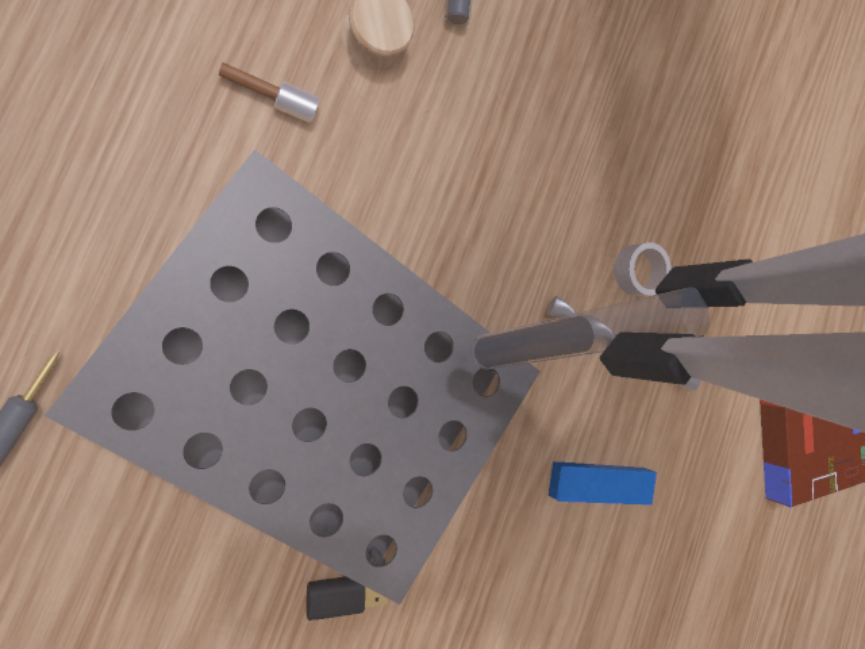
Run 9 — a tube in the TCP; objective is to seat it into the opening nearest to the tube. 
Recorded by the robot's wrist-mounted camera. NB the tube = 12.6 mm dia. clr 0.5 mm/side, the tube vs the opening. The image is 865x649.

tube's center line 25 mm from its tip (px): (532, 343)
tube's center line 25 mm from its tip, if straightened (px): (518, 358)
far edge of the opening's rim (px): (453, 349)
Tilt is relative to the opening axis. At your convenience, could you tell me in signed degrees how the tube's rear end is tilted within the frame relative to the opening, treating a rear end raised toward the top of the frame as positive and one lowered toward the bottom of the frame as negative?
+13.3°
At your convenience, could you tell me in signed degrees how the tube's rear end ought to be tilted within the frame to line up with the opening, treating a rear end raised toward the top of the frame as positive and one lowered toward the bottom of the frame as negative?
-13.3°
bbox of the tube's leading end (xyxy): [471, 337, 495, 368]
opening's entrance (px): (439, 347)
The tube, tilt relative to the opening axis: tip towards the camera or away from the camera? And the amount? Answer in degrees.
11.4 deg towards
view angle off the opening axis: 22.4 deg
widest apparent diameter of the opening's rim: 32 px
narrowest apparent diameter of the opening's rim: 29 px
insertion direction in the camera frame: [-0.37, -0.03, 0.93]
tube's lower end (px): (483, 352)
